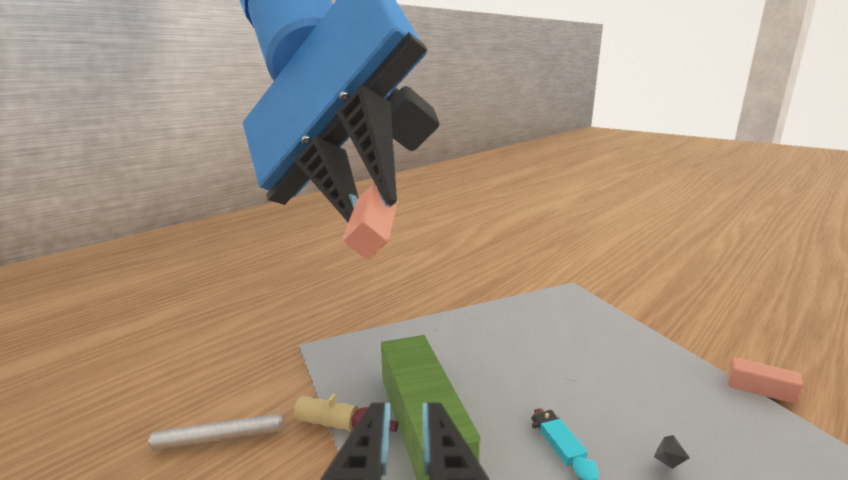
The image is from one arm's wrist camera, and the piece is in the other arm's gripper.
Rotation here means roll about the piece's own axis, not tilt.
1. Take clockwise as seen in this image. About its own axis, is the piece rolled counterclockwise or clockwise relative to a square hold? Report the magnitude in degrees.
Counterclockwise, 1°
